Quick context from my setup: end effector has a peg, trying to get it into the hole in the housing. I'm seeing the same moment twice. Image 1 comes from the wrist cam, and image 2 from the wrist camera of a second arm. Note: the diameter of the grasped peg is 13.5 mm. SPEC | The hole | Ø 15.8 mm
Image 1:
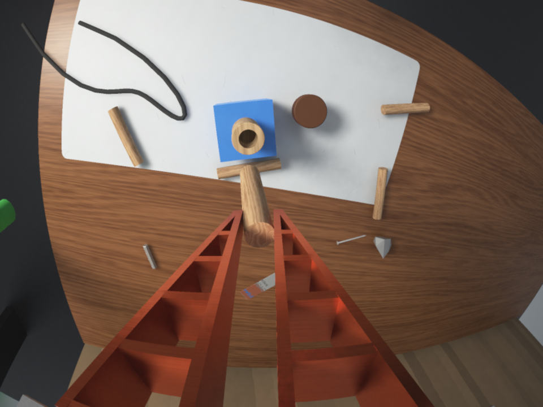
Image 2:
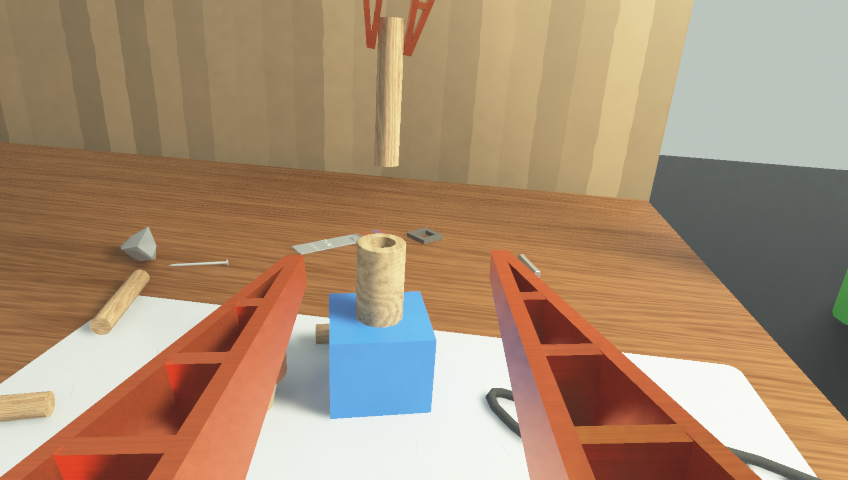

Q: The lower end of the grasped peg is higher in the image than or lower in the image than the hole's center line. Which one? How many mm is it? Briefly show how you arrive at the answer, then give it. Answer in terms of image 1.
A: Tip at (249, 174), hole at (248, 138)
Gap along the axis ≈ 39.4 mm
Pushed straight in, it lands at (246, 159)
Its miss has a component of 20.9 px toward the bottom of the picture
Scale that way ≈ 1.18 px/mm
Offset = 20.9 / 1.18 = 17.7 mm
So: lower, 17.7 mm
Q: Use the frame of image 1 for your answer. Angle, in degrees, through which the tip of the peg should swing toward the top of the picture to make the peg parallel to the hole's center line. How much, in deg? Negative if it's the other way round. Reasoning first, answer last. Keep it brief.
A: Tip at (249, 174)
50 mm back along its center line: (255, 208)
If it were straight, that would be at (255, 203)
The difference has a component of 4.5 px toward the bottom of the picture
At about 1.76 px/mm, that's 4.5 / 1.76 = 2.6 mm
Its back end leans asin(2.6 / 50) = 3° that way, so its tip points toward the top of the picture
So: -3
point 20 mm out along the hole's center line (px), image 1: (249, 143)
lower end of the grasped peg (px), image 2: (386, 164)
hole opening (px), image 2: (381, 242)
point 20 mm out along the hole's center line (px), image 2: (382, 207)
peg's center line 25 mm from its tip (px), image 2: (387, 118)
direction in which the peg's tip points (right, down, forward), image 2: [-0.06, 0.95, 0.32]
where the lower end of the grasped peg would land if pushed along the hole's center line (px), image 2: (383, 230)
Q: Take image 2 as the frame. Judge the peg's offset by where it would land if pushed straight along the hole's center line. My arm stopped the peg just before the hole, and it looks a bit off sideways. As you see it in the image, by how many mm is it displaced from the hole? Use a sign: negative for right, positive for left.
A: -1.1 mm
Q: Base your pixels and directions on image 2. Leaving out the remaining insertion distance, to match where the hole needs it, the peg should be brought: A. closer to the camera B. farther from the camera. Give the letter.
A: A
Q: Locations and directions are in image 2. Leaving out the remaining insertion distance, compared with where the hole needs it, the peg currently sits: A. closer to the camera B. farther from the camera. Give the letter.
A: B
